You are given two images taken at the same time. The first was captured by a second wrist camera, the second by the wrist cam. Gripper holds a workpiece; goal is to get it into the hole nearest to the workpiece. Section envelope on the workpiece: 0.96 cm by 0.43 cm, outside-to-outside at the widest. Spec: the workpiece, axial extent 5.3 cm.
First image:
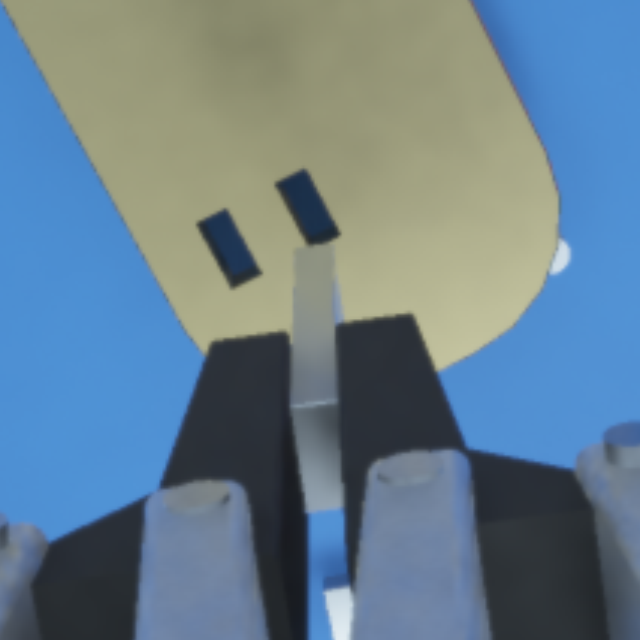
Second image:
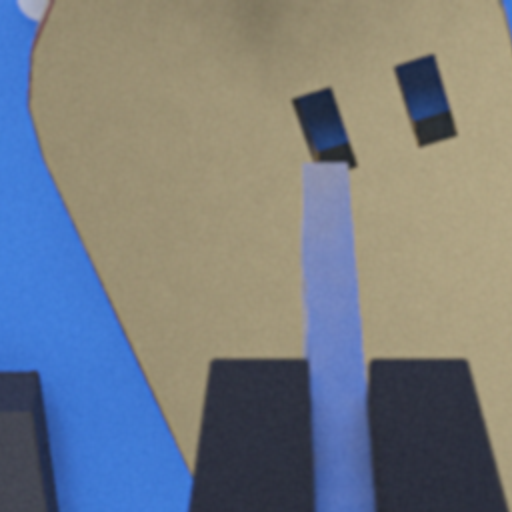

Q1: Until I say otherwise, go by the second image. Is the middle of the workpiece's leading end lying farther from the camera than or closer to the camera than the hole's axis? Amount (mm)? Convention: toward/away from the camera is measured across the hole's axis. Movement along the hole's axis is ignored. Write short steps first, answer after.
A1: The second image: tip at [323, 208], hole at [325, 133]
The first image: tip at [319, 285], hole at [307, 209]
Let g be the gap along the axis, d the offset away from the second image's camera, and s the offset to the right in the second image
s ≈ -0.7 mm
In the second image it looks 6.8 mm out along the axis: 0.43 g + 0.9 d = 6.8
In the first image it looks 8.6 mm out along the axis: 0.24 g - 0.94 d + 0.25 s = 8.6
Solving: g = 23.0 mm, d = -3.5 mm
=> 3.5 mm closer

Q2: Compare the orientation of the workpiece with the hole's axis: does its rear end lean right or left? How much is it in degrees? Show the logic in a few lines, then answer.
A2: Tip at [323, 208]
30 mm back along its center line: [333, 394]
If it were straight, that would be at [335, 389]
The difference has a component of 2.4 px left
At about 12.63 px/mm, that's 2.4 / 12.63 = 0.2 mm
Its rear end leans asin(0.2 / 30) = 0° that way
=> 0 deg

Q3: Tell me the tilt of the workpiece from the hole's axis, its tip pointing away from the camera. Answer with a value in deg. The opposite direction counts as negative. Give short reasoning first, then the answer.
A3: Tip at [323, 208]
30 mm back along its center line: [333, 394]
If it were straight, that would be at [335, 389]
The difference has a component of 4.4 px farther from the camera
At about 10.39 px/mm, that's 4.4 / 10.39 = 0.4 mm
Its rear end leans asin(0.4 / 30) = 1° that way, so its tip points closer to the camera
=> -1

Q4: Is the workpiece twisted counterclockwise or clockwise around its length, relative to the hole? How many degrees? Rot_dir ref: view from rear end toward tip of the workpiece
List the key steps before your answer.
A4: Across its tip, its midline runs from [300, 208] to [346, 208]
Matched to the hole, that would run from [301, 214] to [345, 201]
So it's rolled about 19° clockwise
=> 19 deg clockwise
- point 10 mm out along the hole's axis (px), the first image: [307, 229]
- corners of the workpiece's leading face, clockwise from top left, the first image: [294, 247], [332, 242], [344, 323], [307, 329]
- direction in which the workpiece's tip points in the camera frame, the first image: [0.00, -0.22, 0.98]
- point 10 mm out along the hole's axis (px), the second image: [328, 177]
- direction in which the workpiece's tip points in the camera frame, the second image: [0.00, -0.62, 0.78]
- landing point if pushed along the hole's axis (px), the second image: [316, 104]
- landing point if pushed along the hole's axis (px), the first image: [319, 234]
